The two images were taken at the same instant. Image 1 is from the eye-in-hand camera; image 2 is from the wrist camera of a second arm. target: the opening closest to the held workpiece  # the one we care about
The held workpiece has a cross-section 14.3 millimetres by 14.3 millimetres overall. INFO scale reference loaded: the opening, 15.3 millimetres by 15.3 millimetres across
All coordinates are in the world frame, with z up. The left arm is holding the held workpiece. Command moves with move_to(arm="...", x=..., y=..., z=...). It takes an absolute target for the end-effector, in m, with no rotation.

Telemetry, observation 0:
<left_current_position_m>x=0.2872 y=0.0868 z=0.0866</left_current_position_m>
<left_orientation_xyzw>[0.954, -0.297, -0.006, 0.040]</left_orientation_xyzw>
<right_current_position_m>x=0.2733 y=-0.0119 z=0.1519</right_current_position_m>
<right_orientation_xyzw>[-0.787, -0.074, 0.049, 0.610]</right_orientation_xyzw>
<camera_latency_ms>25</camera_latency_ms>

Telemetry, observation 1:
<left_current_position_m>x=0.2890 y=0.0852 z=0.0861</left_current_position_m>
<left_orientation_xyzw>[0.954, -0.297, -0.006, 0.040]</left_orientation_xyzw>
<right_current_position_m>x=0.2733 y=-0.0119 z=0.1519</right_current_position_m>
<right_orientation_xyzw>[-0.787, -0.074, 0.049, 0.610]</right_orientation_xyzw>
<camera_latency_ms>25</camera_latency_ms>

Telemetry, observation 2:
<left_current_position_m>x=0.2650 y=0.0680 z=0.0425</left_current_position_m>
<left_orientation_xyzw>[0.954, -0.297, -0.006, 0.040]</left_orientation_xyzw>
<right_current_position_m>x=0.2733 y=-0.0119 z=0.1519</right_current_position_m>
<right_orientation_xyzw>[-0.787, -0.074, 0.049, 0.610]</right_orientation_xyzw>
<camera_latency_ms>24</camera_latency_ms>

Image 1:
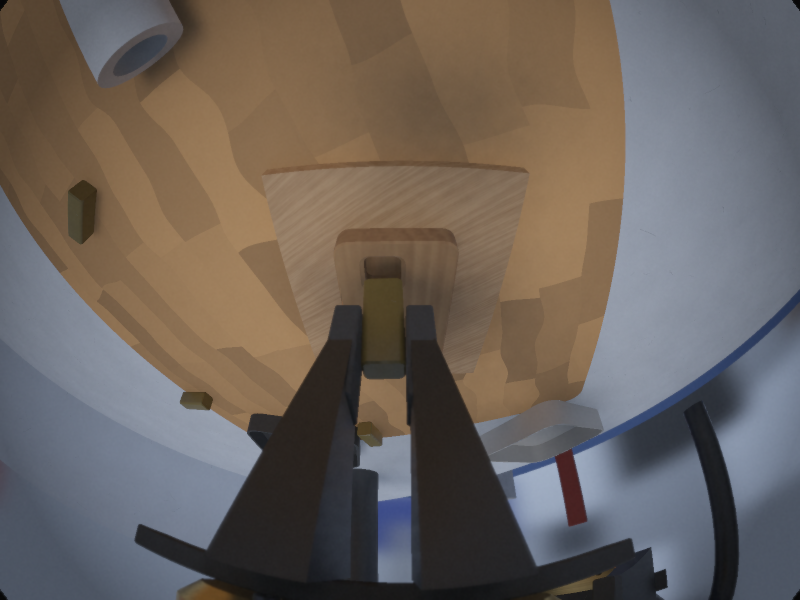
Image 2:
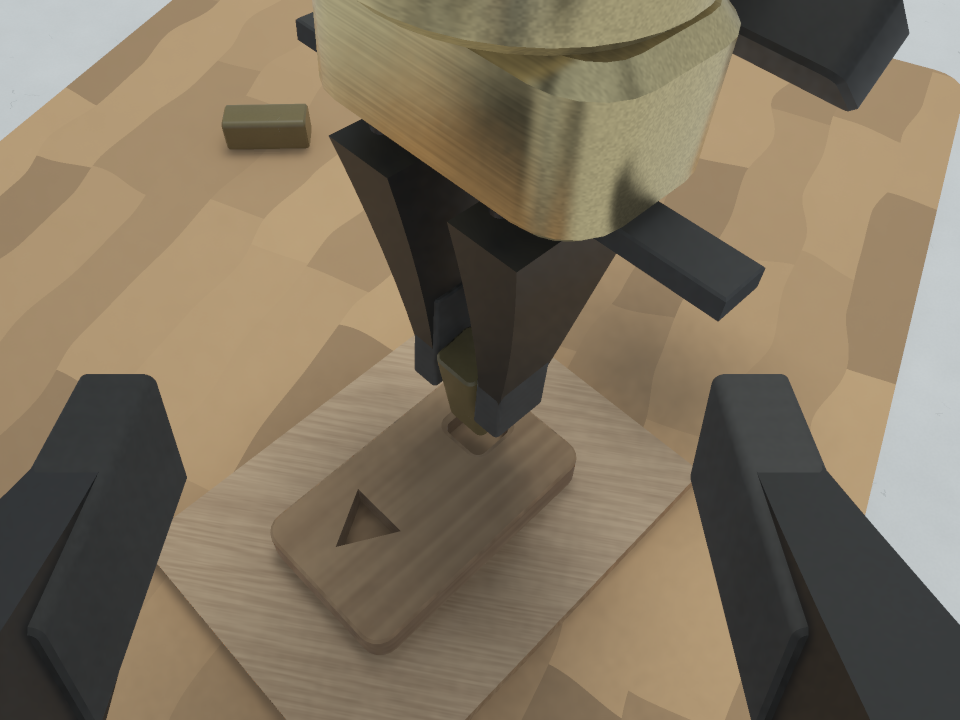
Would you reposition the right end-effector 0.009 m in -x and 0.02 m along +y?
move_to(arm="right", x=0.2643, y=0.0081, z=0.1519)
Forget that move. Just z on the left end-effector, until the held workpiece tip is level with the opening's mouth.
move_to(arm="left", x=0.2650, y=0.0680, z=0.0328)
